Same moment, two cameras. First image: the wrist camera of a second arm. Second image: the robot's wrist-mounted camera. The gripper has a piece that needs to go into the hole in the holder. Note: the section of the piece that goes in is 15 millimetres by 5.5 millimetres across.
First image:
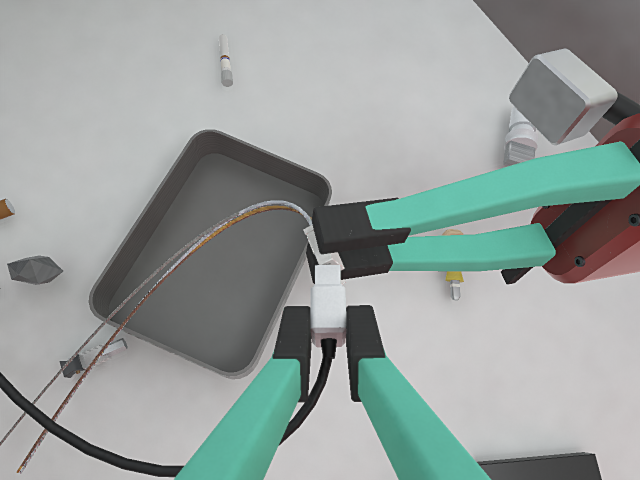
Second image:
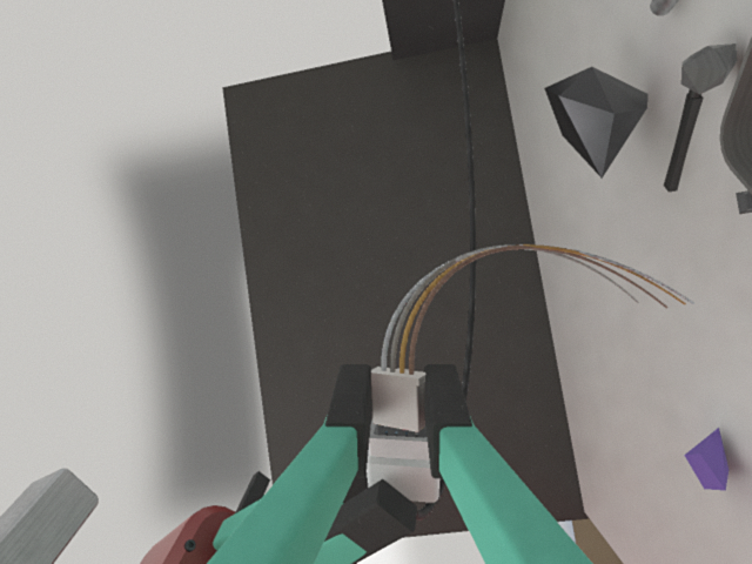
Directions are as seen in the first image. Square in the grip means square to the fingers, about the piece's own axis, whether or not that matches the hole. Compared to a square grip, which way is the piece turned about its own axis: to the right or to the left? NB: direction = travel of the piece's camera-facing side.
left

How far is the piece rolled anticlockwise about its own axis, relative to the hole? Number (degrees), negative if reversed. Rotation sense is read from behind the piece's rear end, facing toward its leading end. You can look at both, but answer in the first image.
-21

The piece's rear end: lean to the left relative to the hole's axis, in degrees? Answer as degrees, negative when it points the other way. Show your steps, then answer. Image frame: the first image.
Leading end at (332, 267)
10 mm back along its center line: (323, 244)
If it were straight, that would be at (332, 243)
The difference has a component of 9.1 px to the left
At about 2.62 px/mm, that's 9.1 / 2.62 = 3.5 mm
Its rear end leans asin(3.5 / 10) = 20° that way, so its leading end points to the right
Answer: 20

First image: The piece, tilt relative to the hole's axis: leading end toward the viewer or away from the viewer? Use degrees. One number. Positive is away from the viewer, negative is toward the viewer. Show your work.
Leading end at (332, 267)
10 mm back along its center line: (323, 244)
If it were straight, that would be at (332, 243)
The difference has a component of 0.5 px toward the viewer
At about 1.21 px/mm, that's 0.5 / 1.21 = 0.4 mm
Its rear end leans asin(0.4 / 10) = 2° that way, so its leading end points away from the viewer
Answer: 2
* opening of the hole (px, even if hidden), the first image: (327, 275)
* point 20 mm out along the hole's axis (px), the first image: (327, 228)
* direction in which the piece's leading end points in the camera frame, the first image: [0.35, 0.84, -0.42]
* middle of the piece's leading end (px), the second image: (399, 424)
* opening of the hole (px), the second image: (401, 429)
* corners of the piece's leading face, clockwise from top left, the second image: (372, 423), (382, 417), (427, 425), (418, 432)
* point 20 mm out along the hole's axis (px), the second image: (397, 373)
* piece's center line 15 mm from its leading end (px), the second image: (397, 373)
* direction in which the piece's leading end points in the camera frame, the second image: [0.05, 0.99, 0.10]
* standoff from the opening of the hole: 3.3 mm
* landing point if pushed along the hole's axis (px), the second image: (400, 433)
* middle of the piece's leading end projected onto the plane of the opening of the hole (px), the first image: (332, 275)

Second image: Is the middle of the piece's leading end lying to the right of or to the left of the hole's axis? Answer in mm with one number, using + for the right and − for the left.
-0.3
